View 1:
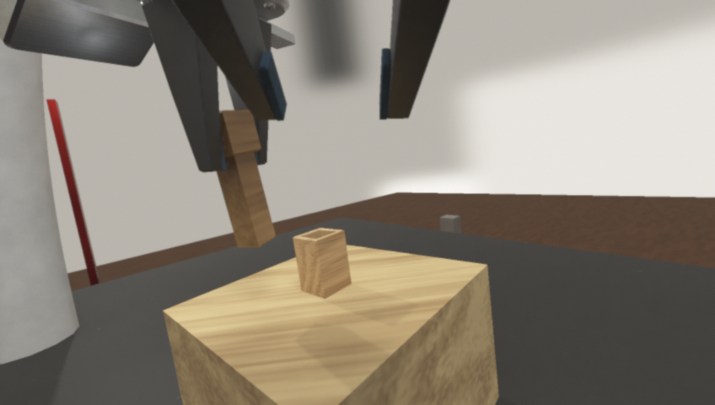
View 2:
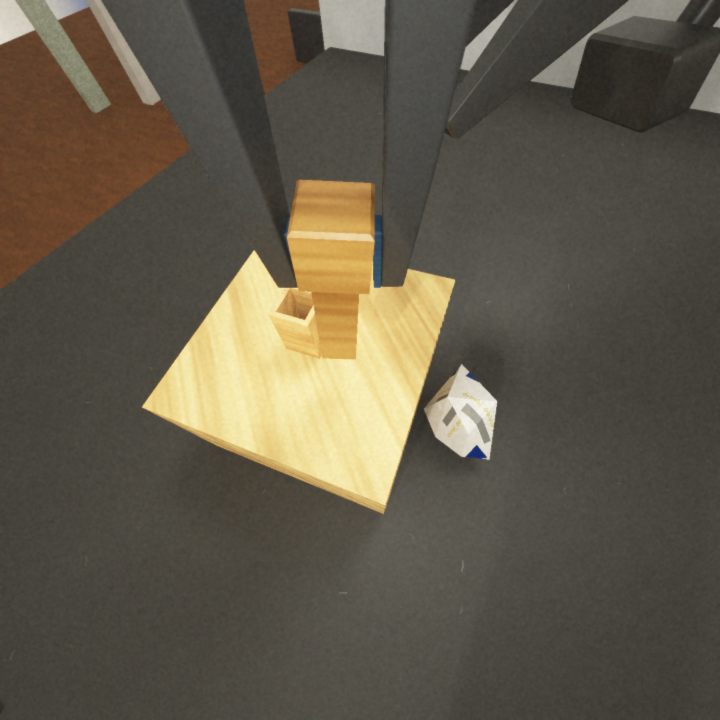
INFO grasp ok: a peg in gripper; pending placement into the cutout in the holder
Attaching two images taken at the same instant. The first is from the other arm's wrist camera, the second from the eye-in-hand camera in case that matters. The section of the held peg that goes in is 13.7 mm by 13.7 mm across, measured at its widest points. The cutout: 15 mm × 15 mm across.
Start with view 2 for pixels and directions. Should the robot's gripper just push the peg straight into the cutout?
No. Swing the peg's top 5° to the left and 3° further from the camera, pivoting on its tip. Roll it 19° clockwise, as seen from its top. Move the peg 12 mm to the left and 30 mm further from the camera. Then push it straight in.
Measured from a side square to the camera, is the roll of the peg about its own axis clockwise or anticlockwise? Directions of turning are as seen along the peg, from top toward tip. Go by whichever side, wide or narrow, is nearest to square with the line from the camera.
clockwise
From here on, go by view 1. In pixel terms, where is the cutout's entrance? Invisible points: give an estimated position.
(318, 233)
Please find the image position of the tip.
(257, 242)
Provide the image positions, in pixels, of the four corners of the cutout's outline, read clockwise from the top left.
(299, 236), (319, 229), (337, 231), (317, 238)
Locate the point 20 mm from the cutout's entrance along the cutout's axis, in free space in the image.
(313, 197)
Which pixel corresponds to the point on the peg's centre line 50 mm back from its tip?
(231, 146)
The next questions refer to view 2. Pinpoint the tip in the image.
(339, 345)
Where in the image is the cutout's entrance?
(297, 302)
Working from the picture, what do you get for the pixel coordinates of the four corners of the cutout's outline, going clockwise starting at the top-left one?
(290, 287), (318, 294), (304, 319), (275, 311)
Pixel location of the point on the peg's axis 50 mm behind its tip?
(335, 256)
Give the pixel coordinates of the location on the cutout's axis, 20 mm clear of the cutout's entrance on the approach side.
(285, 271)
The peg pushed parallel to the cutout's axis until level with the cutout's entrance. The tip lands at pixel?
(340, 347)
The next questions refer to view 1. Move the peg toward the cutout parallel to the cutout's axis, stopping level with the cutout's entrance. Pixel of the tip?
(258, 246)
